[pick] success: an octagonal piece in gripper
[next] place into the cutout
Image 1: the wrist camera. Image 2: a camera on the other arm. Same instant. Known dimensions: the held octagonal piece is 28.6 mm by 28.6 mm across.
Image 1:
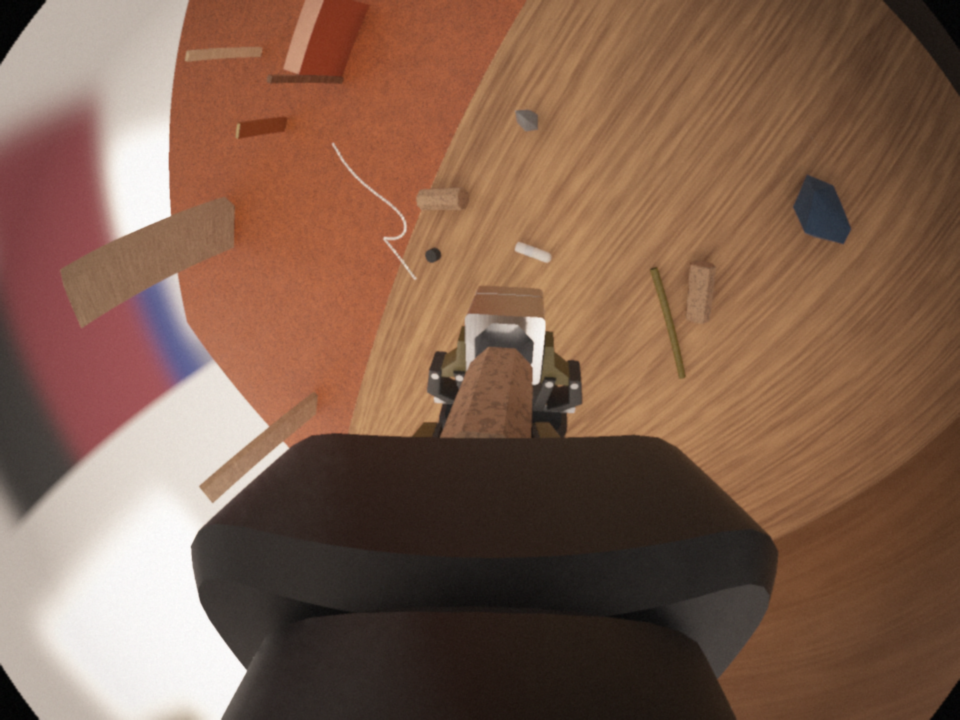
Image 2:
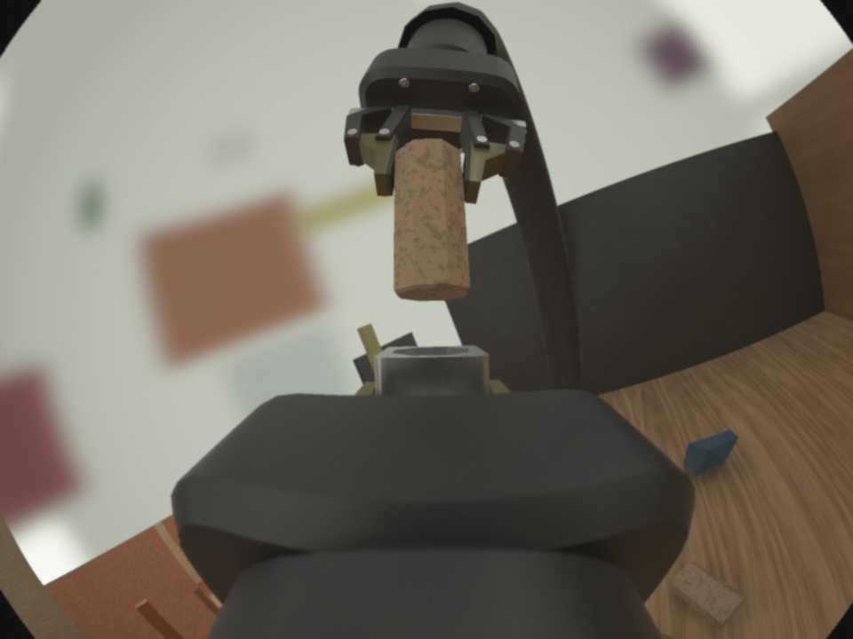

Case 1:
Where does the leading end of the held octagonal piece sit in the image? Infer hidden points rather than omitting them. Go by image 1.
(501, 375)

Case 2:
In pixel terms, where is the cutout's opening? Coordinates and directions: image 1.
(503, 350)

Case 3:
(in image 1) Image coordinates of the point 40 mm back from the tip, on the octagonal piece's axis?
(490, 424)

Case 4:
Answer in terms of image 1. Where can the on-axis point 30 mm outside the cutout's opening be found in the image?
(498, 384)

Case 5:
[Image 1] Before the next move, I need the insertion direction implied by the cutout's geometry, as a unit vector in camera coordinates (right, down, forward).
[0.12, -0.53, 0.84]

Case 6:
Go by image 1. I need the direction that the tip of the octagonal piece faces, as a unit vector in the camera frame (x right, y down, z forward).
[0.13, -0.42, 0.90]

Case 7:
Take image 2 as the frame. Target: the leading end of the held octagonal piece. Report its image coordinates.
(432, 295)

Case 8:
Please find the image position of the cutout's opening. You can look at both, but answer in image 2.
(431, 350)

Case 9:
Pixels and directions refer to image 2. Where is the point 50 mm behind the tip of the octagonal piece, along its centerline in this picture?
(428, 184)

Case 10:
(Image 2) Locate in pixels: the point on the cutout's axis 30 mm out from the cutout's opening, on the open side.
(430, 274)

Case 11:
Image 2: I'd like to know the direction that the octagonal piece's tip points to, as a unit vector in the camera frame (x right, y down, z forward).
[0.03, 0.99, -0.10]

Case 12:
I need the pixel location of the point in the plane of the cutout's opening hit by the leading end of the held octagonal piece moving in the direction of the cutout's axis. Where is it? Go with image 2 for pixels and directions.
(433, 350)

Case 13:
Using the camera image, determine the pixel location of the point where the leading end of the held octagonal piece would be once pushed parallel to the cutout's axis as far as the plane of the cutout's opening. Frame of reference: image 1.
(504, 351)

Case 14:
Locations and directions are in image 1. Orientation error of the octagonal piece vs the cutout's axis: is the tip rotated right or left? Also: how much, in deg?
Right, 1°

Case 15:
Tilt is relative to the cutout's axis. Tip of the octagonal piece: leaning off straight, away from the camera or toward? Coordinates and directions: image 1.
Away

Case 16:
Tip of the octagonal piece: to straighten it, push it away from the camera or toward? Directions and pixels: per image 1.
Toward
